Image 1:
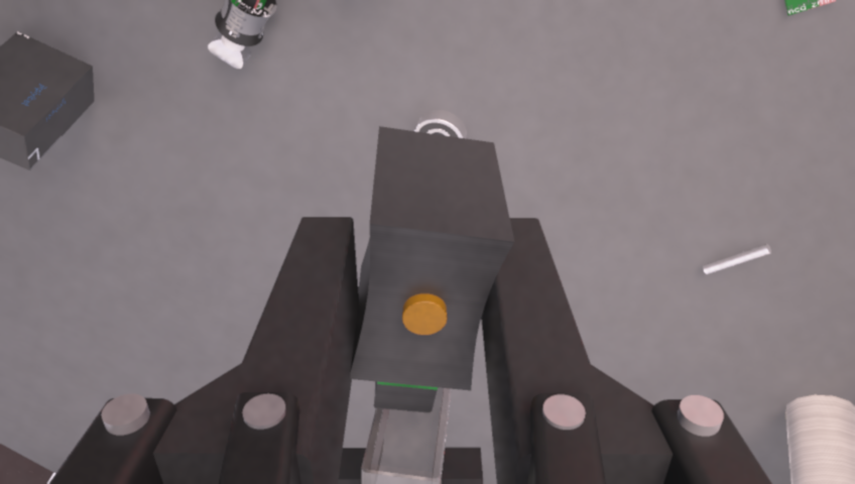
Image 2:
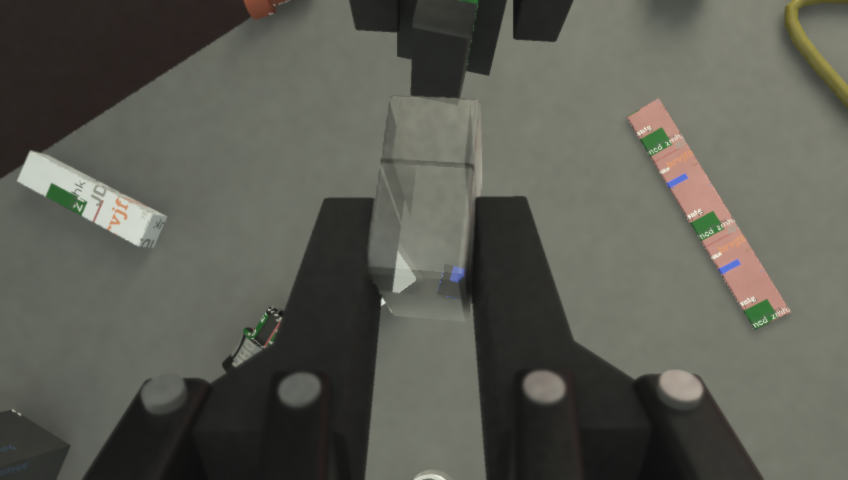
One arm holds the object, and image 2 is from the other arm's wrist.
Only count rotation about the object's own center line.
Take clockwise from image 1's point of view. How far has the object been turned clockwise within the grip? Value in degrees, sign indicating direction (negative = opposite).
-1
